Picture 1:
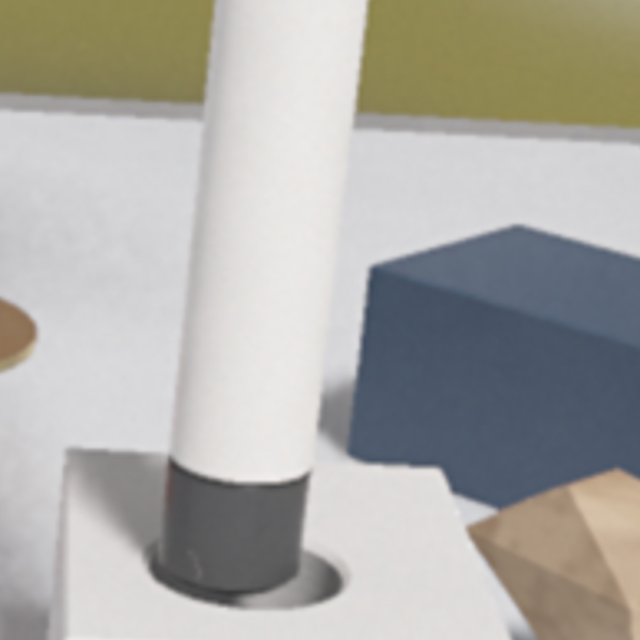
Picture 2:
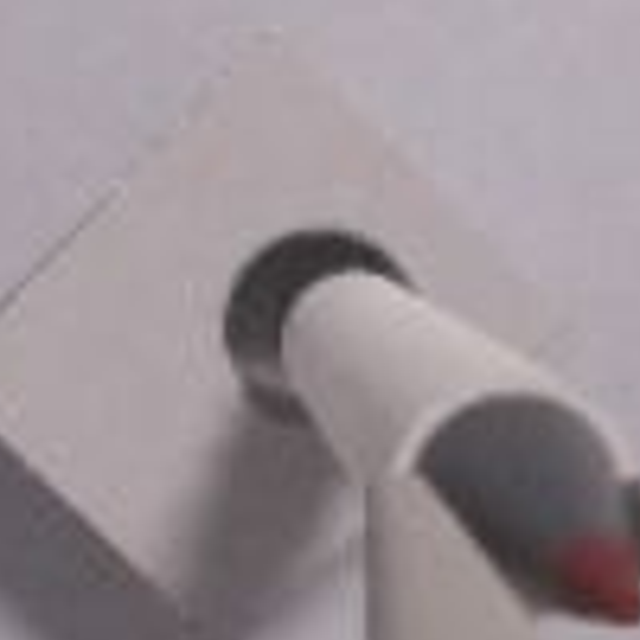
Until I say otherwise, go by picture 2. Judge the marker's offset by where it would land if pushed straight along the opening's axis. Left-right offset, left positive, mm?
-2.7 mm
